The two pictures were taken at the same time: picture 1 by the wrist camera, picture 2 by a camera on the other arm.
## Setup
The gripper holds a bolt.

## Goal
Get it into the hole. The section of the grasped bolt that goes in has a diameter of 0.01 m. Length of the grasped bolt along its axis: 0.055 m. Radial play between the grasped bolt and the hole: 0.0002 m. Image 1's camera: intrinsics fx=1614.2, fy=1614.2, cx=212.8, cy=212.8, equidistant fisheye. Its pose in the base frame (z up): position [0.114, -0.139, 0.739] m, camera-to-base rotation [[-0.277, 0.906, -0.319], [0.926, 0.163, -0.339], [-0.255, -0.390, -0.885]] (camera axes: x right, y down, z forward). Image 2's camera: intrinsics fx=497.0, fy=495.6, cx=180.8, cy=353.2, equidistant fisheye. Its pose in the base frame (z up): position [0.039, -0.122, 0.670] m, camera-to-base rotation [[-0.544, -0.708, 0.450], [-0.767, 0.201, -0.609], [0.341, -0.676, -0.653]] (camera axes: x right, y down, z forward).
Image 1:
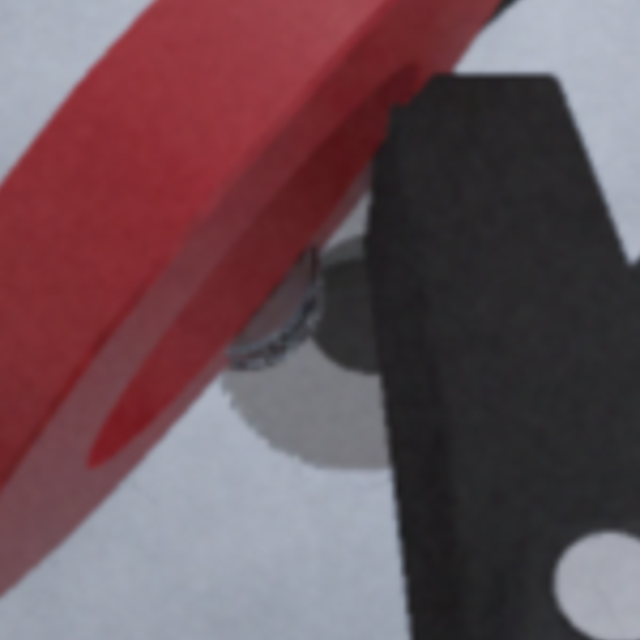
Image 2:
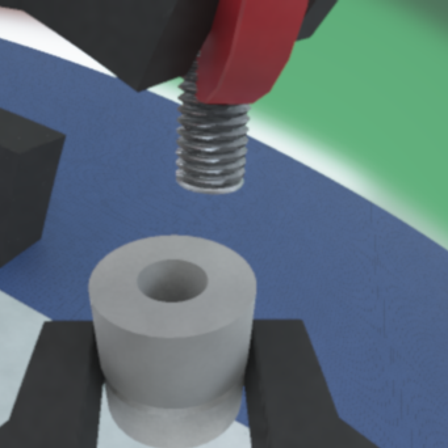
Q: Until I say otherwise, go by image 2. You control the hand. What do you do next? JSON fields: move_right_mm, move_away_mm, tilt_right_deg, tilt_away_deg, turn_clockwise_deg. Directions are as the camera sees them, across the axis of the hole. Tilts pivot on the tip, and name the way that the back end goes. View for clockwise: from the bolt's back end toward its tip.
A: {"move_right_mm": -5.2, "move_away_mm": -7.7, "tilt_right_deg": -2, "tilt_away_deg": -3, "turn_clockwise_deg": 0}
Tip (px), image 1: [247, 297]
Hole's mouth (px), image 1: [372, 304]
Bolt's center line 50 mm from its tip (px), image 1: [166, 161]
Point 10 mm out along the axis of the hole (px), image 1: [384, 288]
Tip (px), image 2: [209, 181]
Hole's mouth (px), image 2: [172, 279]
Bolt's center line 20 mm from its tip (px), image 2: [217, 44]
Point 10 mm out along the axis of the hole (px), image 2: [171, 220]
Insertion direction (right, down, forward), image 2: [0.00, 0.70, 0.72]
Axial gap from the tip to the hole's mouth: 12.1 mm
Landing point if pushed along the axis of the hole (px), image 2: [207, 250]
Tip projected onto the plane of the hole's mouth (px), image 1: [246, 315]
